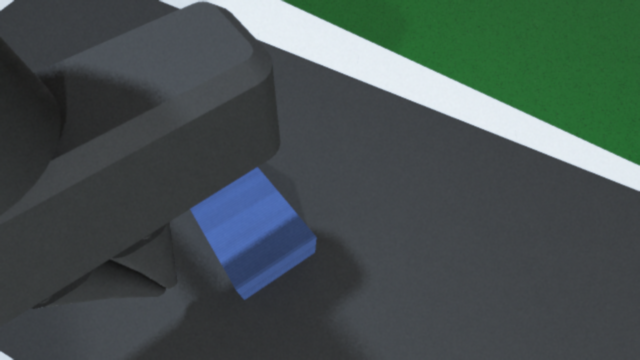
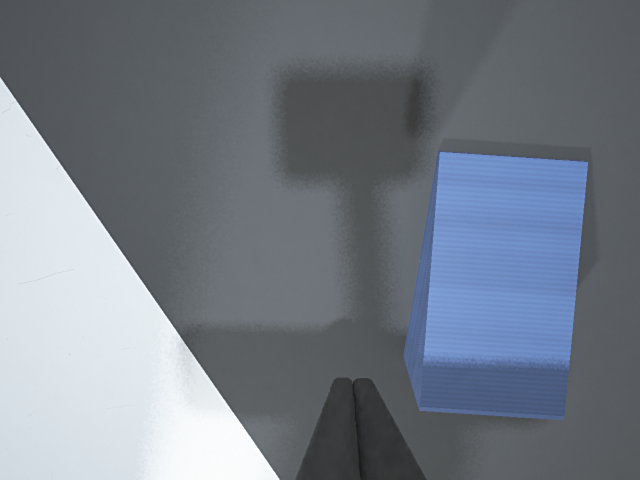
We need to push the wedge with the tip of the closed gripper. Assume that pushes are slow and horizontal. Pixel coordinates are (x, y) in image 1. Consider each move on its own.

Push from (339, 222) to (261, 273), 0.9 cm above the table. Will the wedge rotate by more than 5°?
Yes.

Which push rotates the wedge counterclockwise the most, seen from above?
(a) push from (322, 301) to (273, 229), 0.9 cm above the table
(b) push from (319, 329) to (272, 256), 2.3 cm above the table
(a)

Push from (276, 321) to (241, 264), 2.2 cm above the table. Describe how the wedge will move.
It slides, and turns clockwise by about 10° (seen from above).

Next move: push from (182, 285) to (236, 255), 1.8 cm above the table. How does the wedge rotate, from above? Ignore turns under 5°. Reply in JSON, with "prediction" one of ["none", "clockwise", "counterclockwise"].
{"prediction": "counterclockwise"}

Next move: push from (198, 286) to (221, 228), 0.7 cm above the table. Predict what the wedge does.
It slides, and turns clockwise by about 20° (seen from above).

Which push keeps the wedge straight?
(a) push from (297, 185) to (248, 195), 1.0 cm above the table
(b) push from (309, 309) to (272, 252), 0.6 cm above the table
(b)

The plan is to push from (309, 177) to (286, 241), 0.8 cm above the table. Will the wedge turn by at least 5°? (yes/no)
yes

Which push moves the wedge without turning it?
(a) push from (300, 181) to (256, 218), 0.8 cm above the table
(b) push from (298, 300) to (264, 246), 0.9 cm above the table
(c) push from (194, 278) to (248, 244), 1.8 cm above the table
(b)
